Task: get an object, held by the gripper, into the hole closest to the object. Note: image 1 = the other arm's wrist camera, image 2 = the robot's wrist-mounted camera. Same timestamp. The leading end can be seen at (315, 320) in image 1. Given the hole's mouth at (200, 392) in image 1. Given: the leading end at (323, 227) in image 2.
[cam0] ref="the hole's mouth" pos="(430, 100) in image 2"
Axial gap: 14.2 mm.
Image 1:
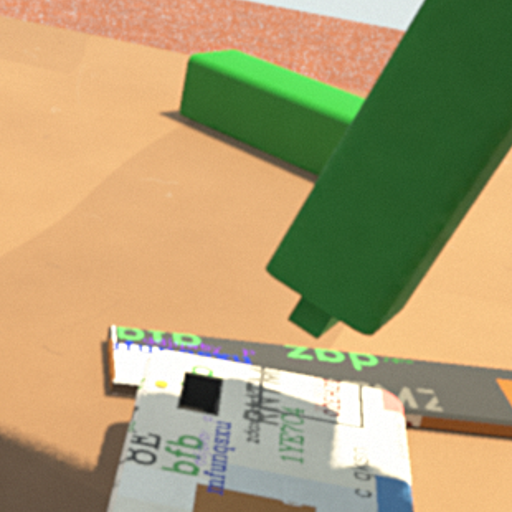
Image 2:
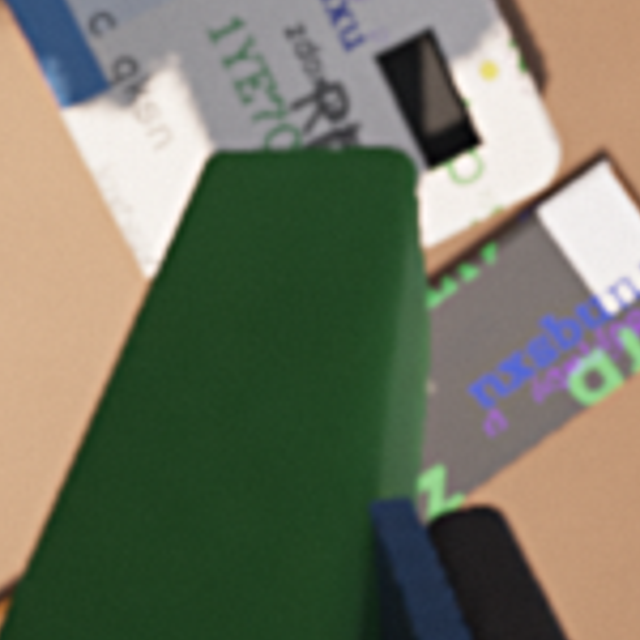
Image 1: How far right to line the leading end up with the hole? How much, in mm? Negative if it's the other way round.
-13
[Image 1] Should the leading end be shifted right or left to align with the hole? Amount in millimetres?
13 mm left
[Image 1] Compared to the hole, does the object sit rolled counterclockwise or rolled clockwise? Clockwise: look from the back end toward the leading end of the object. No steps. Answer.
clockwise
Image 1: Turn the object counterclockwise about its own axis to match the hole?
yes
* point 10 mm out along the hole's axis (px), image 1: (213, 330)
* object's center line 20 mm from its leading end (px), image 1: (393, 196)
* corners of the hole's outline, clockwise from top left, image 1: (185, 371), (221, 378), (216, 415), (178, 407)
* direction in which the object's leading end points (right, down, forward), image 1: [-0.36, 0.77, 0.53]
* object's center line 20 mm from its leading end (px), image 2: (289, 367)
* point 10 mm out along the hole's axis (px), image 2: (458, 134)
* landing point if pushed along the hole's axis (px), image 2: (296, 168)
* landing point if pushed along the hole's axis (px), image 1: (293, 409)
